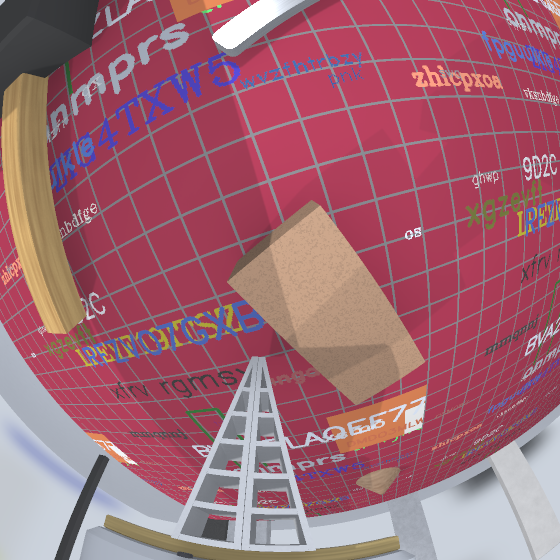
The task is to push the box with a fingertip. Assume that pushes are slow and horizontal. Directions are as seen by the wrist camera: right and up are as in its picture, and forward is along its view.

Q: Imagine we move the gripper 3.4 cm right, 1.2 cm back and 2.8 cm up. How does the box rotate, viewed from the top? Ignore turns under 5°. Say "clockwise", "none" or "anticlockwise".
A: none
